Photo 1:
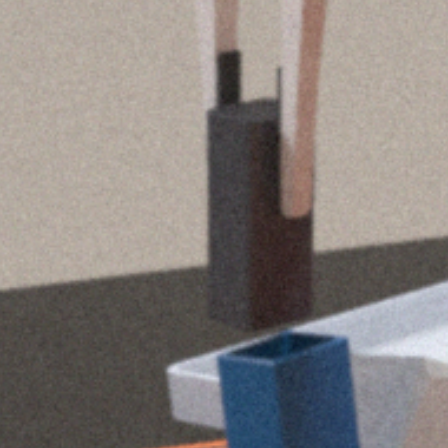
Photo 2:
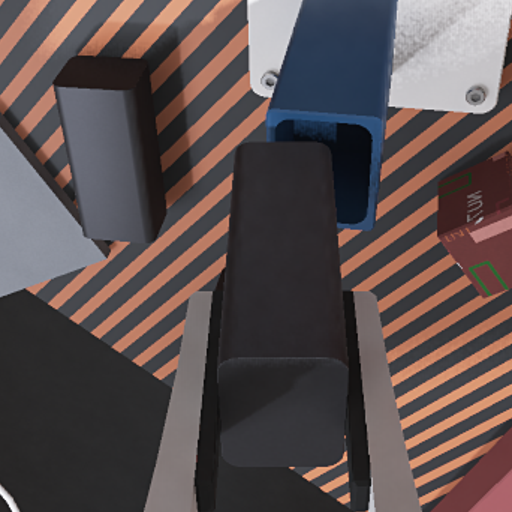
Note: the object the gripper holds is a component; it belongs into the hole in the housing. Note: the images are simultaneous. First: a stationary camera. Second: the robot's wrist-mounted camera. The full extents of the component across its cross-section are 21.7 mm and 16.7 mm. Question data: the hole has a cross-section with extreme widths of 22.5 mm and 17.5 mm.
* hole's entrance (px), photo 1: [282, 345]
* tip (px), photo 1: [260, 315]
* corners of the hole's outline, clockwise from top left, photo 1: [222, 354], [288, 331], [341, 337], [275, 360]
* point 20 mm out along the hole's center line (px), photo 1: [272, 262]
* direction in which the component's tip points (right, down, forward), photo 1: [-0.04, 0.93, 0.36]
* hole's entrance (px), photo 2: [322, 173]
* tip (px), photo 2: [282, 193]
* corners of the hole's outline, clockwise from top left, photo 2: [274, 117], [373, 125], [366, 225], [275, 217]
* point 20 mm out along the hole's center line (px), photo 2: [307, 244]
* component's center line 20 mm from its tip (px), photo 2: [282, 267]
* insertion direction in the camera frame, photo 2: [0.15, -0.59, 0.80]
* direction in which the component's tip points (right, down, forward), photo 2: [0.00, -0.58, 0.81]
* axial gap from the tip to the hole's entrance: 0.0069 m
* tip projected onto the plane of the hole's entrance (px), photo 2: [288, 170]
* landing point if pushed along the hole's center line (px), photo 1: [263, 343]
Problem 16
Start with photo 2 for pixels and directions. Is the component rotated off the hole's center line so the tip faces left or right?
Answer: left
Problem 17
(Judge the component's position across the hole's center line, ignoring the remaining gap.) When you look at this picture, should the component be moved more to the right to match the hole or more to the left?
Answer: right
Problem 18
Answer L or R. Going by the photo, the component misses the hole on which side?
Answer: L
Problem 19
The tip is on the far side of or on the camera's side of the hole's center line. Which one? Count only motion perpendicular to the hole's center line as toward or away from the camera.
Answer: far side
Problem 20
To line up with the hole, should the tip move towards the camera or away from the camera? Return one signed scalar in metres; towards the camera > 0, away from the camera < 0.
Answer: 0.0011
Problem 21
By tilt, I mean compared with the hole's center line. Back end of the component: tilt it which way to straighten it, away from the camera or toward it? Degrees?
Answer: Away from the camera, 2°
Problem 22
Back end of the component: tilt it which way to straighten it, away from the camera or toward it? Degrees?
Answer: Away from the camera, 2°
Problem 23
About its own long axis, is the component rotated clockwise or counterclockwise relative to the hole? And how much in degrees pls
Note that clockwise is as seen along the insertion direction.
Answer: 0°
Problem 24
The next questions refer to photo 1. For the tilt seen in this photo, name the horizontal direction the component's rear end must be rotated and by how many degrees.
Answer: Left, 7°
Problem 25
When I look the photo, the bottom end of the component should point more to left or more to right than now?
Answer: right
